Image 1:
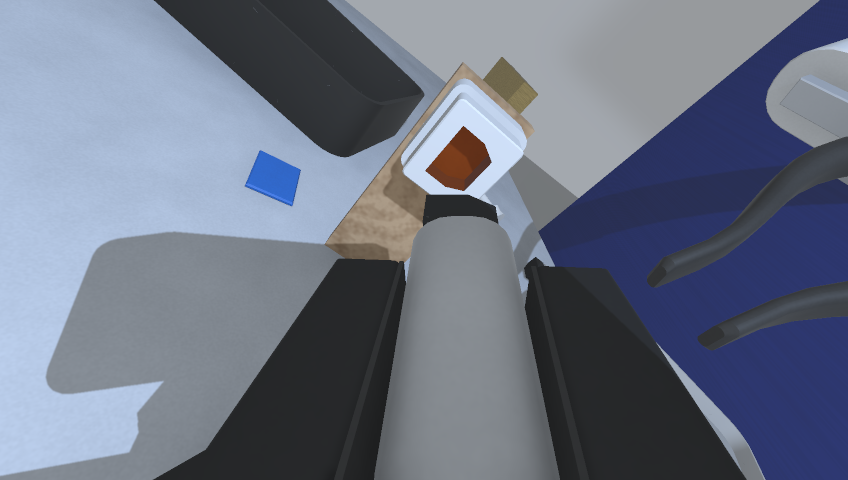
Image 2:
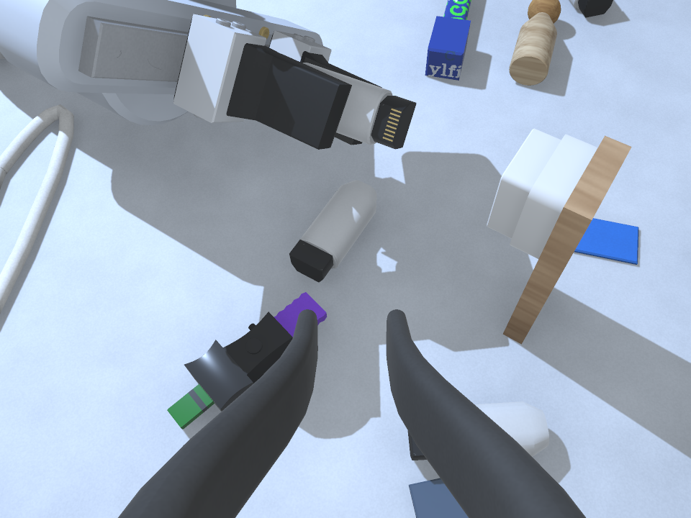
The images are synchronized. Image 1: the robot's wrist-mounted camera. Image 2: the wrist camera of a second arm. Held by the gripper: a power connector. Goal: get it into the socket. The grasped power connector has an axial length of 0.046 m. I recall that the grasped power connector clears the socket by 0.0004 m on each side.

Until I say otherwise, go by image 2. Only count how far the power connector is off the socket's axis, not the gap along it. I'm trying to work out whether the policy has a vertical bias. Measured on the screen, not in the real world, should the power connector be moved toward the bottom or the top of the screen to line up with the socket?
Bottom
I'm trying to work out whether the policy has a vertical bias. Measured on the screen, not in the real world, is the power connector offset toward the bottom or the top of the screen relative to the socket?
Top
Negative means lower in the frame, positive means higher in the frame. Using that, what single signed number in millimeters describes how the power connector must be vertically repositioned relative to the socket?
-1.2 mm
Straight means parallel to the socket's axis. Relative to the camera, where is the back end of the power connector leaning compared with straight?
Toward the camera
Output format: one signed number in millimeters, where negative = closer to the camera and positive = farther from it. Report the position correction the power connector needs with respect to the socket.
1.3
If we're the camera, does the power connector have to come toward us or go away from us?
away from us
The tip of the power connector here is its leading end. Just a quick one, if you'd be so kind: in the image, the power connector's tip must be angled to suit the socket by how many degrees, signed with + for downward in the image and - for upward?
+5°
